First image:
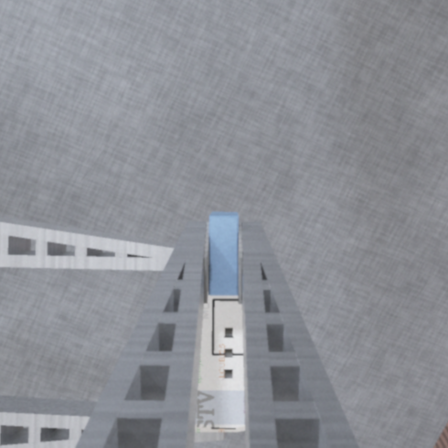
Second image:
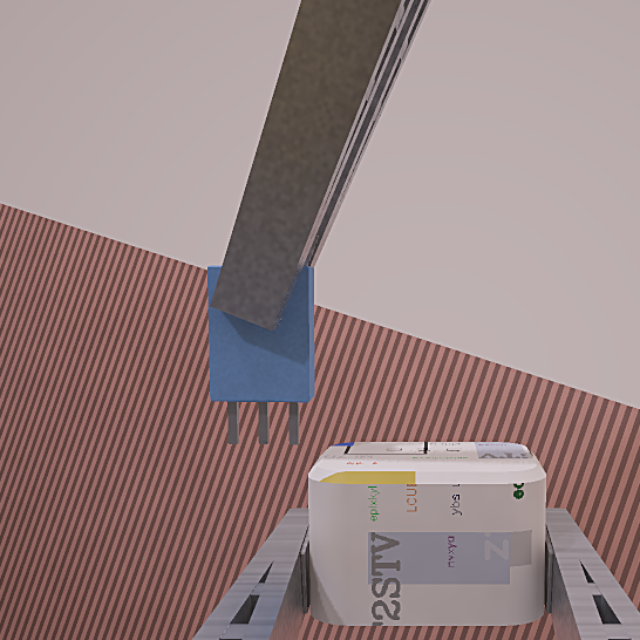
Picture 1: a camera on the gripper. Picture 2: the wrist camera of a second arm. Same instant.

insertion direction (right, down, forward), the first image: [-0.01, 0.11, 0.99]
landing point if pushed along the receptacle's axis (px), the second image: (264,450)
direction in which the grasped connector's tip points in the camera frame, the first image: [-0.01, 0.10, 1.00]
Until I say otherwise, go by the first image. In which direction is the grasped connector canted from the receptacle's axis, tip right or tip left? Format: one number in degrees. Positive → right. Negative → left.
0
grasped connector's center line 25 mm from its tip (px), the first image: (223,253)
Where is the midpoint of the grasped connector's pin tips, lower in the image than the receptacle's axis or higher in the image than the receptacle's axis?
higher
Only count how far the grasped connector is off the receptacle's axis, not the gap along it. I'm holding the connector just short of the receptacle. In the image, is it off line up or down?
up
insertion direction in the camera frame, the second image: [0.00, 0.99, 0.11]
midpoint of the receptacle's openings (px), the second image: (424,449)
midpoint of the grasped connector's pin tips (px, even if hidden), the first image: (225,243)
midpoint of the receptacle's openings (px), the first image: (228,353)
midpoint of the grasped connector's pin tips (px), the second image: (264,443)
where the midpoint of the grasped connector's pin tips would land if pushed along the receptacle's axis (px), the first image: (225,243)
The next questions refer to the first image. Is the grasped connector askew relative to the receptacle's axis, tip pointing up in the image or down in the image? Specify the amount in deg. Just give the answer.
0°
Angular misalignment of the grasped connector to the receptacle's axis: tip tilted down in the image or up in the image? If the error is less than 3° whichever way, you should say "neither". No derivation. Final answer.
neither
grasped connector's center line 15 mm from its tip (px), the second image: (262,354)
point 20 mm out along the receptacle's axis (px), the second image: (423,331)
